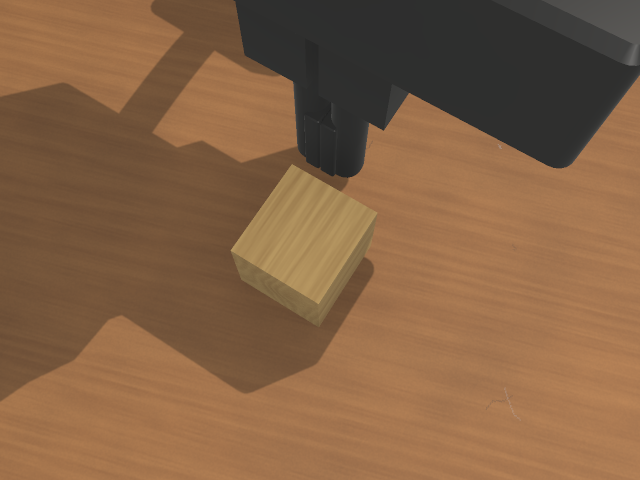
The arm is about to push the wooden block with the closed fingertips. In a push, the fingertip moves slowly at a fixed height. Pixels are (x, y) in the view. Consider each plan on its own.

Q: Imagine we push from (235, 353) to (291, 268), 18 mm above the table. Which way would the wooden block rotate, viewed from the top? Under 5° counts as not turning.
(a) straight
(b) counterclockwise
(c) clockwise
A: a

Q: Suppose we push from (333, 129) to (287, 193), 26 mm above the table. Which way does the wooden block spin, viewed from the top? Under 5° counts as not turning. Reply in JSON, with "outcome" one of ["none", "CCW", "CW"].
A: {"outcome": "CCW"}

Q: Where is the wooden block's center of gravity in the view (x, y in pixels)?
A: (305, 248)

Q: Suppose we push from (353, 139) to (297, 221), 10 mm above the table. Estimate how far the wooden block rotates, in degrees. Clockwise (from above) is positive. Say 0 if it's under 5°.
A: -13

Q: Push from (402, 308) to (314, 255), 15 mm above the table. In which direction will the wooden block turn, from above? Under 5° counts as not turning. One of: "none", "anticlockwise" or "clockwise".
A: none

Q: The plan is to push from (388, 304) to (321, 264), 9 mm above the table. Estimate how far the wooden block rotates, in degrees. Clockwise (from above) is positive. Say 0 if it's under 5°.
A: 0

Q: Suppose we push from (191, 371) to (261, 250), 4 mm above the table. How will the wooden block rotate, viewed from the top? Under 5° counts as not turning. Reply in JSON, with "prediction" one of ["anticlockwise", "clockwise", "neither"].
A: {"prediction": "clockwise"}

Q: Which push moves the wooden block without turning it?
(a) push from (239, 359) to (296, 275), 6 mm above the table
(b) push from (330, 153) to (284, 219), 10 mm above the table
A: (a)

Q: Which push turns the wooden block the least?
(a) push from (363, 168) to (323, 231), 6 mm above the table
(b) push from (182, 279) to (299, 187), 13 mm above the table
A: (a)

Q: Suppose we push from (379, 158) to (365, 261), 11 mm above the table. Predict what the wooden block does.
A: It slides, and turns clockwise by about 35° (seen from above).
